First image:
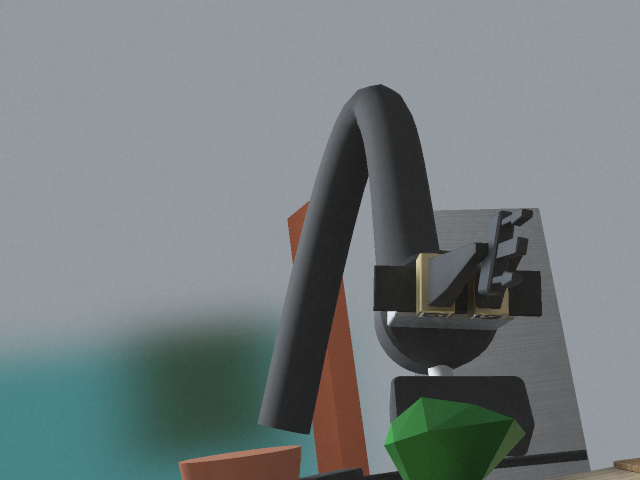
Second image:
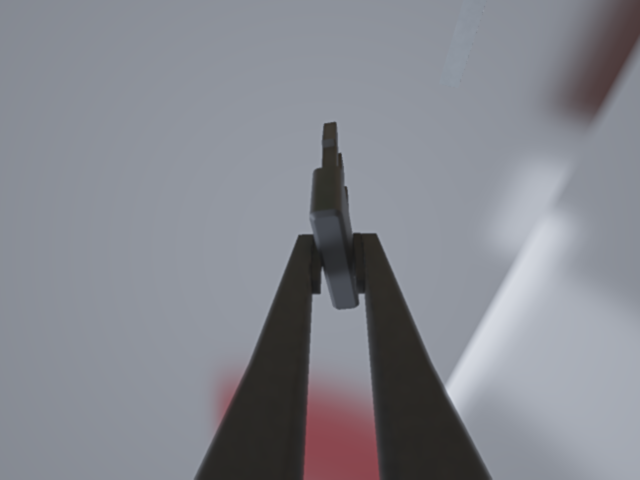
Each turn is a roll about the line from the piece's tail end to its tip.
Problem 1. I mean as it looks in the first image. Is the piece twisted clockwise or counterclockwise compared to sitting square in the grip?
Clockwise
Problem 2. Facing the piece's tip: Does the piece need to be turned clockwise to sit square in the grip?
No
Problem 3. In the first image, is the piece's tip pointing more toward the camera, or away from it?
Toward
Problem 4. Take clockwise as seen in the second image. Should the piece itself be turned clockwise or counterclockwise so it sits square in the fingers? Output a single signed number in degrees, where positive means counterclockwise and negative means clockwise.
-8.2
